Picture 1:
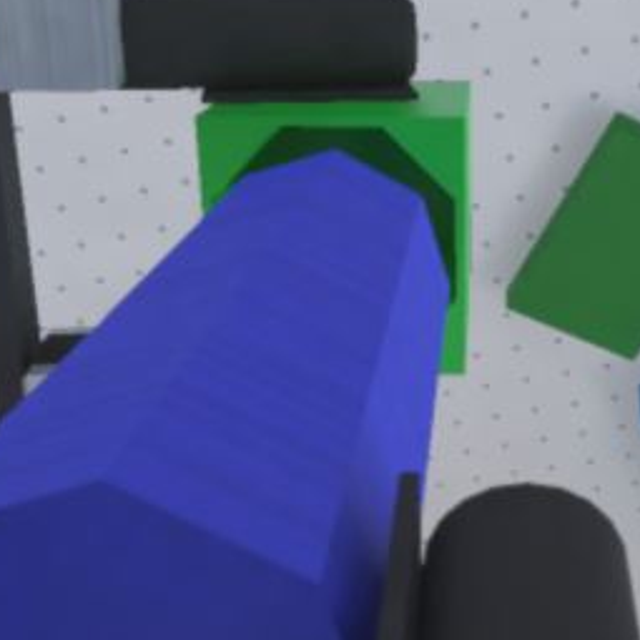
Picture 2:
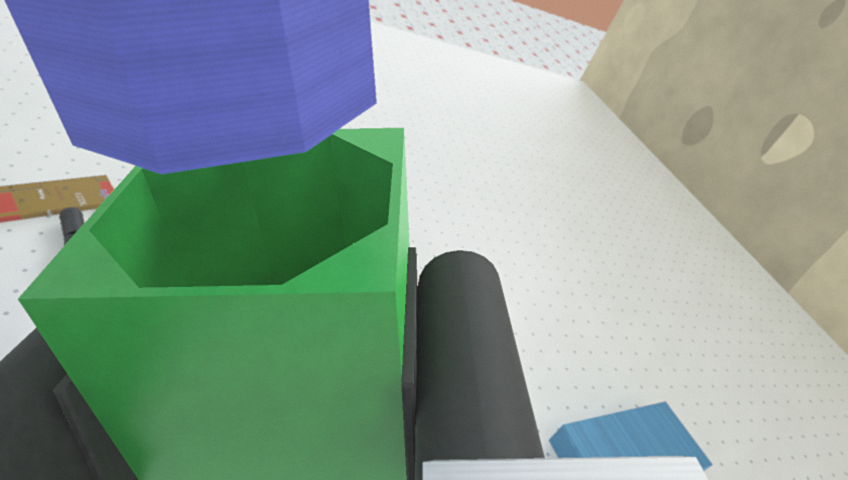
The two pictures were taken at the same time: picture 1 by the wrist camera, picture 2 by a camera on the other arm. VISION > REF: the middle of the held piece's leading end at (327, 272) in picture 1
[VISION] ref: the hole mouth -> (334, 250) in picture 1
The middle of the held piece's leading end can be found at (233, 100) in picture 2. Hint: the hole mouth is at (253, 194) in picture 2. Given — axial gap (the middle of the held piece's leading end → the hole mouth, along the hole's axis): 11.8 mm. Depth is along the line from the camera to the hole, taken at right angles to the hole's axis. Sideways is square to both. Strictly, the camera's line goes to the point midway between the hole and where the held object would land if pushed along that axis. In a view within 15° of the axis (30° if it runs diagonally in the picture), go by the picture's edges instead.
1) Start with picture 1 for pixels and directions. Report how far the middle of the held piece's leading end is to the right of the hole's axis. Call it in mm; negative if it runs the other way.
0.4
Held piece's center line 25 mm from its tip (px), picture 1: (301, 326)
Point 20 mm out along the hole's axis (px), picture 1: (316, 287)
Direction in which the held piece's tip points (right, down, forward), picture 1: [0.02, -0.38, 0.93]
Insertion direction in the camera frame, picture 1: [0.02, -0.38, 0.93]
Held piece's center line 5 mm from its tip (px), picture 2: (221, 55)
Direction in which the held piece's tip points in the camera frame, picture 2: [0.02, 0.80, 0.60]
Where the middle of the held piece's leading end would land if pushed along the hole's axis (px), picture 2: (256, 192)
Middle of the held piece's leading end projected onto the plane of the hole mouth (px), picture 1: (337, 252)
